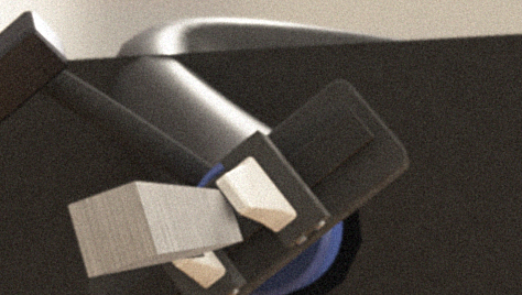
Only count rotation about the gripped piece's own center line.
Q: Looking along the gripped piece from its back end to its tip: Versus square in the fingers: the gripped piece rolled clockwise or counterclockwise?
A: counterclockwise
